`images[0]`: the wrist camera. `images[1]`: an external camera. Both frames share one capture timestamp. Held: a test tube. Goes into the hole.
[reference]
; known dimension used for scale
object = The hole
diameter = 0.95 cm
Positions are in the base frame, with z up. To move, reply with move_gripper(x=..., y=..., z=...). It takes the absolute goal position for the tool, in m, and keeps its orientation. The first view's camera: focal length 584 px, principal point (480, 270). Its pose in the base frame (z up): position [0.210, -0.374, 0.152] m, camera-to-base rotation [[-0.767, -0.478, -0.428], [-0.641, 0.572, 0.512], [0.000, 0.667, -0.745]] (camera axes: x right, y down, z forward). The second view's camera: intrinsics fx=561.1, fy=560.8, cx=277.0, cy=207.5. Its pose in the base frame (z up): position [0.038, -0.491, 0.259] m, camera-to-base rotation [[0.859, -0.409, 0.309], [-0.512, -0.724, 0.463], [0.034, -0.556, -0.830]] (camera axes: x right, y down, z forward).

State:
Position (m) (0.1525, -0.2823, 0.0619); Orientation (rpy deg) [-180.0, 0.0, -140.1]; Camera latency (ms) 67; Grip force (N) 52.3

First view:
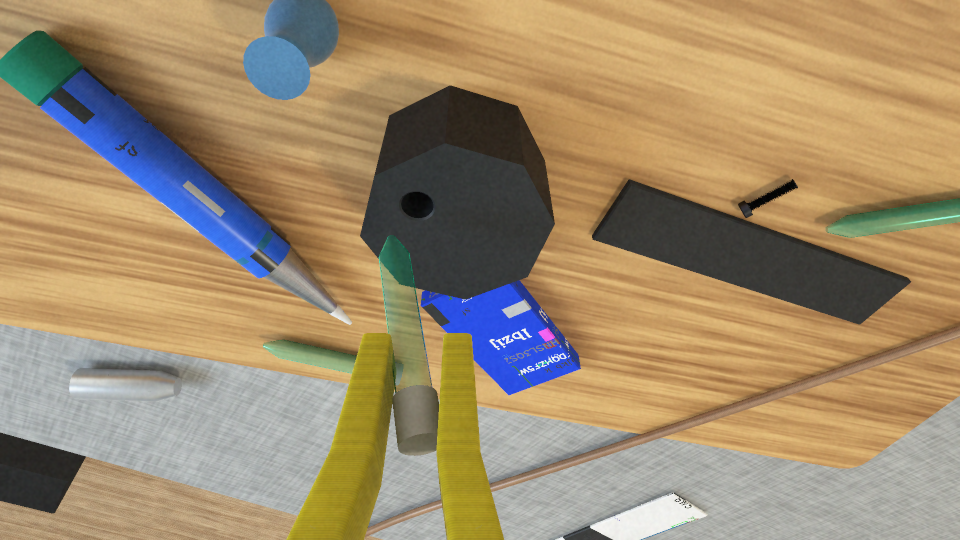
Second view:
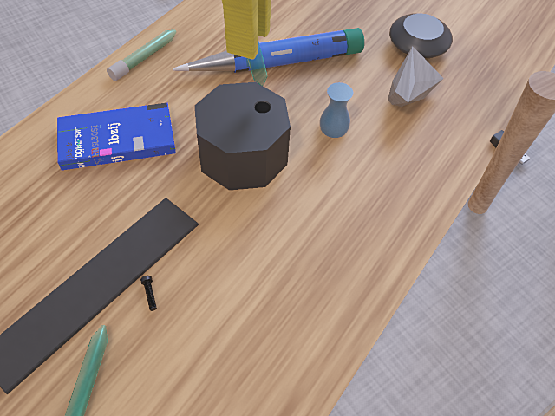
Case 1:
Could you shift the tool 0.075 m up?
move_gripper(x=0.1525, y=-0.2823, z=0.1369)
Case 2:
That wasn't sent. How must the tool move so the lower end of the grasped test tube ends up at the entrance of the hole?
move_gripper(x=0.1491, y=-0.2885, z=0.0505)
